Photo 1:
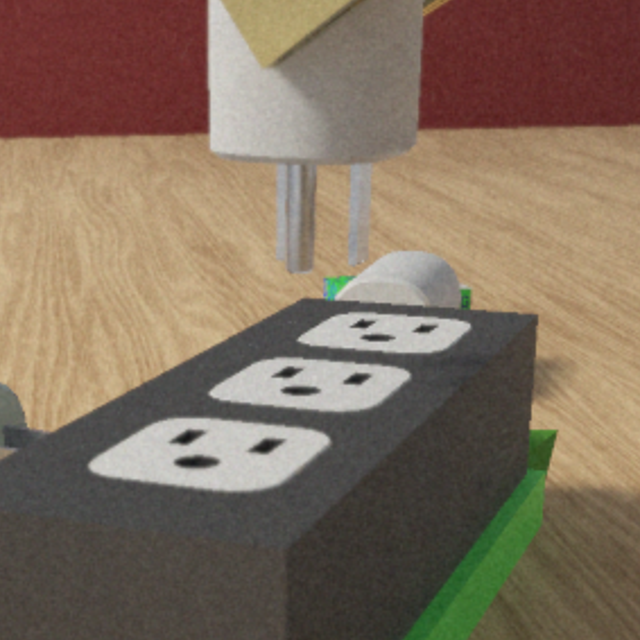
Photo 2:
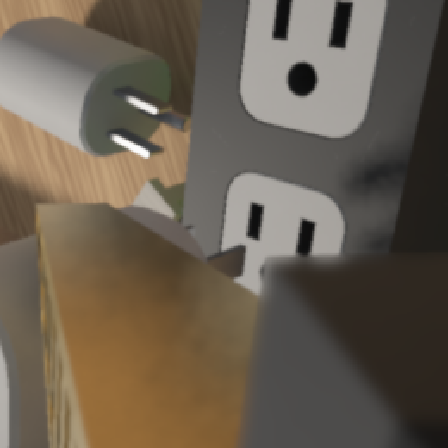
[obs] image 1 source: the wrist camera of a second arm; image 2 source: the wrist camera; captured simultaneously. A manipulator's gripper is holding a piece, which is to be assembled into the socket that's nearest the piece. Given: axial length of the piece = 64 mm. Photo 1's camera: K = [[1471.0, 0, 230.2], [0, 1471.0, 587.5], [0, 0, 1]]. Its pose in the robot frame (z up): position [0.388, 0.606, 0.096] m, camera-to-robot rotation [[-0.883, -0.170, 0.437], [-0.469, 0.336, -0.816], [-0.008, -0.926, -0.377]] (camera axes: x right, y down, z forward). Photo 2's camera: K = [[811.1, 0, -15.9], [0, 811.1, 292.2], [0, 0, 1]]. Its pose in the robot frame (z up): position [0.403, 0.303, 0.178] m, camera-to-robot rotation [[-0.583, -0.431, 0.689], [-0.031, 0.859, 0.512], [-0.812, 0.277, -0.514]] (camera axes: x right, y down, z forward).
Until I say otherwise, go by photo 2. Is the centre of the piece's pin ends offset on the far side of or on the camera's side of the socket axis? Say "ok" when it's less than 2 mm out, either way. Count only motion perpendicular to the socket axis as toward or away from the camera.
ok
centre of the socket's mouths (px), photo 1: [312, 382]
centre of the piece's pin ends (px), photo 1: [311, 265]
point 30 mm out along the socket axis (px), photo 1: [315, 201]
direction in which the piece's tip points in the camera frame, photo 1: [0.00, 0.92, 0.38]
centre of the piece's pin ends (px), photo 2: [214, 272]
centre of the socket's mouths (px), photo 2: [276, 251]
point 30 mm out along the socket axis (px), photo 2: [181, 289]
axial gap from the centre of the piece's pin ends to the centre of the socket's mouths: 0.0195 m
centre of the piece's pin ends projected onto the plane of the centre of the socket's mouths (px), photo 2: [274, 248]
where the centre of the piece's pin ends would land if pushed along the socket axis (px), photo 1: [310, 381]
